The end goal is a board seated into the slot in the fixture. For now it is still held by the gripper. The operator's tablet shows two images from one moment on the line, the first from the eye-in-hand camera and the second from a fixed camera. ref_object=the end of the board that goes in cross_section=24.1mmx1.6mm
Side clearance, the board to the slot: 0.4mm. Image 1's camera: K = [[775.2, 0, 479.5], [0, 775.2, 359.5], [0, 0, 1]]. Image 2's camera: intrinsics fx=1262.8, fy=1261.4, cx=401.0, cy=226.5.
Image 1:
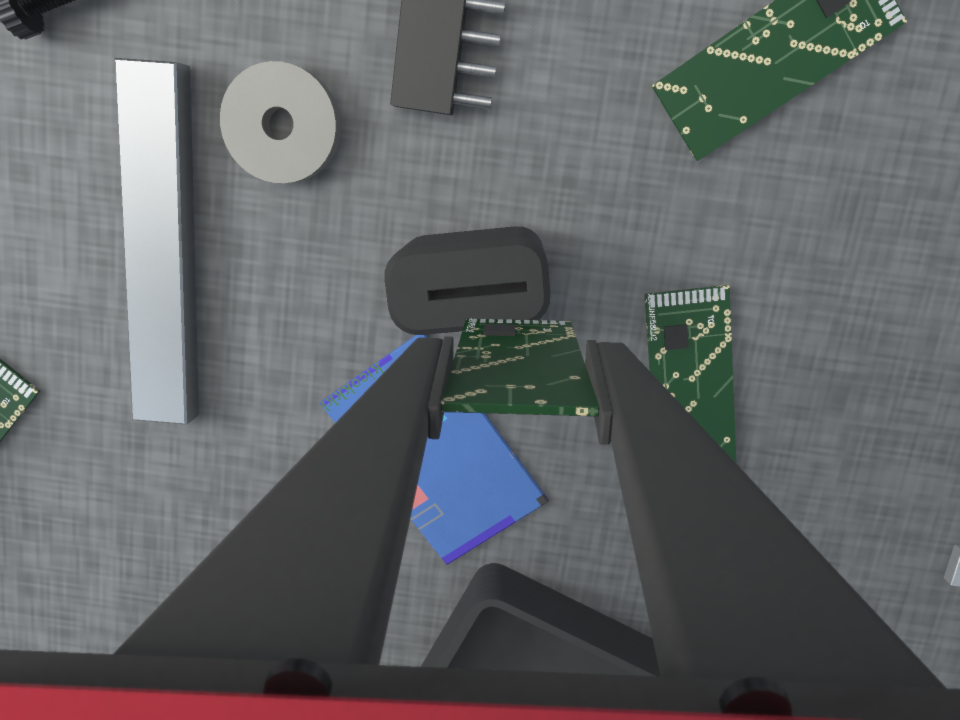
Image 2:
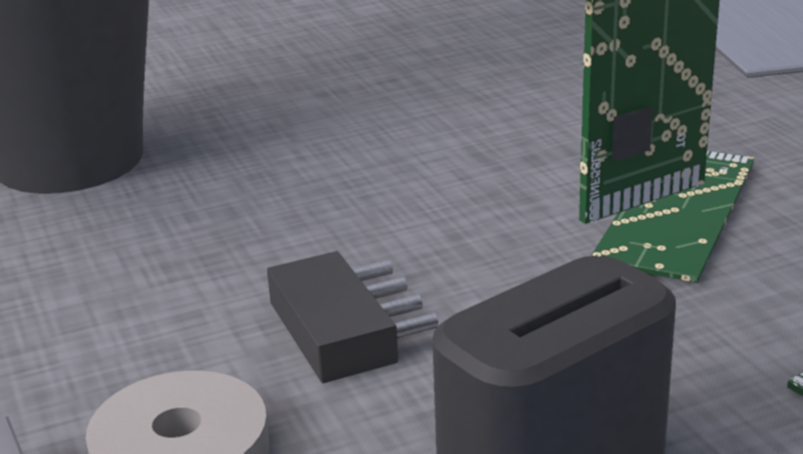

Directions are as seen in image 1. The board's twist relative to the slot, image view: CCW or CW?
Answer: CW
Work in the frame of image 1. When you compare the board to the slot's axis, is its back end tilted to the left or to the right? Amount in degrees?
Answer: 0°
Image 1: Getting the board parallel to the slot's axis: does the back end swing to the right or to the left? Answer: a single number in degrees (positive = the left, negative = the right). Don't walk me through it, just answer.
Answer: 0
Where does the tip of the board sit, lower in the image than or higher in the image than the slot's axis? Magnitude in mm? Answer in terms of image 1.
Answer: Lower, 4.2 mm
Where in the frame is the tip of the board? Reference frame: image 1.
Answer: (518,322)
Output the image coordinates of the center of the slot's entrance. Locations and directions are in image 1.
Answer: (477,291)
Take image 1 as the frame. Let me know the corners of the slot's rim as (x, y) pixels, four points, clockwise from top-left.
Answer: (427,291), (526,281), (527,291), (429,300)
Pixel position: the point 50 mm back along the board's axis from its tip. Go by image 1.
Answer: (519,385)
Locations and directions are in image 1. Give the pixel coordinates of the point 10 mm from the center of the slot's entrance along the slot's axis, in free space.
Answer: (475,298)
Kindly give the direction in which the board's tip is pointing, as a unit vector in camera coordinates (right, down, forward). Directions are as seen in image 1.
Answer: [0.04, -0.26, 0.97]
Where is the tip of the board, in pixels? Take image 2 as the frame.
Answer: (643,202)
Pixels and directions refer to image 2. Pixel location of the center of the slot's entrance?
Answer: (572,305)
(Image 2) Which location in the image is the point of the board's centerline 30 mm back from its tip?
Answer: (653,21)
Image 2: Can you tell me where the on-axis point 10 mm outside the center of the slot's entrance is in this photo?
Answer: (573,252)
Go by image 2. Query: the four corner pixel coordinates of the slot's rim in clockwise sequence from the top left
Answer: (509,329), (620,276), (631,282), (520,336)
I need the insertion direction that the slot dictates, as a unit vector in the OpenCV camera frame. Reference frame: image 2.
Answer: [0.04, 0.88, 0.48]
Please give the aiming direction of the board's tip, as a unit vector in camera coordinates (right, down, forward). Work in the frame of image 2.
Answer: [0.04, 0.88, 0.48]
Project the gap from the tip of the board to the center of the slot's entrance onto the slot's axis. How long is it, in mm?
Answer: 17.8 mm
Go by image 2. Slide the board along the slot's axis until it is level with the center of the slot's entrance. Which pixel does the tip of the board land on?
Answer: (637,298)
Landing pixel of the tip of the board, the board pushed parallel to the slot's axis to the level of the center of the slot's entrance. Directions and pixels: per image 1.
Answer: (517,308)
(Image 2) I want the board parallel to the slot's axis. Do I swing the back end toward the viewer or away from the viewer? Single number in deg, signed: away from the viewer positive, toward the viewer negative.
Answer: 0
